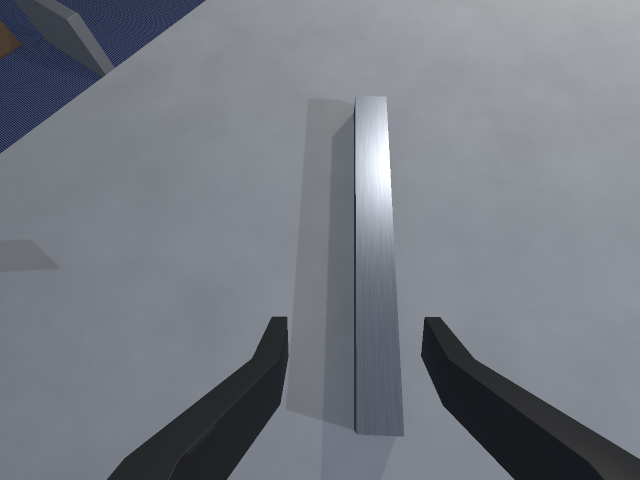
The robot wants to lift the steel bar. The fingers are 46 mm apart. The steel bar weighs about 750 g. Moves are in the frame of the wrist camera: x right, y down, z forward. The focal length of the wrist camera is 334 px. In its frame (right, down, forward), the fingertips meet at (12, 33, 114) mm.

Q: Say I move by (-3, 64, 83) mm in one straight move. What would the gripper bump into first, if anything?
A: The steel bar

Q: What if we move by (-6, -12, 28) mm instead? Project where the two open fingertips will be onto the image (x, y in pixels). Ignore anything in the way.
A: (280, 288) and (388, 288)
